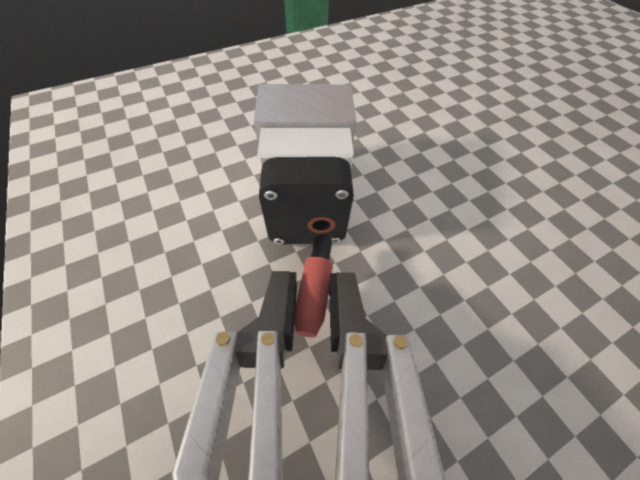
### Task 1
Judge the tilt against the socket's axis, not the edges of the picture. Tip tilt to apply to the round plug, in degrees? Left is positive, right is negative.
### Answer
+11.5°
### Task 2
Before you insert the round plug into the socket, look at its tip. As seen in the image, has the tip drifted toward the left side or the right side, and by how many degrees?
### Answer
The right side, 11.5 degrees
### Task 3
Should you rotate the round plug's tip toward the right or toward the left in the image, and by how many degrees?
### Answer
Toward the left, 11.5°
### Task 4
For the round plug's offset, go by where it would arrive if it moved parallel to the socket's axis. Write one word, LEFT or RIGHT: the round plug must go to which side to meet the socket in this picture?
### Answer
LEFT
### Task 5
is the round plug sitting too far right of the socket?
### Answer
yes
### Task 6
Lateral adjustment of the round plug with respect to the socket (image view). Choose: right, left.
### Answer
Left
